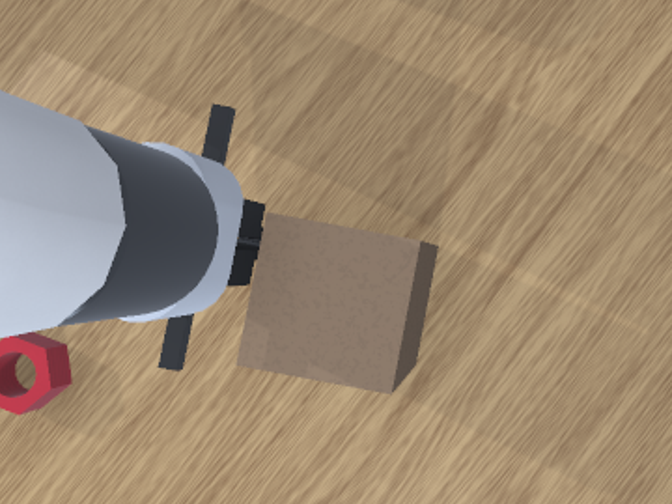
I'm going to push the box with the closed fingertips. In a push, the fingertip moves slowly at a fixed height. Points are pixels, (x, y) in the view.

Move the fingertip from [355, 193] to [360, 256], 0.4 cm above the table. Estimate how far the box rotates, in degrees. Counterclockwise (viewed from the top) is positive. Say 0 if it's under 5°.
0
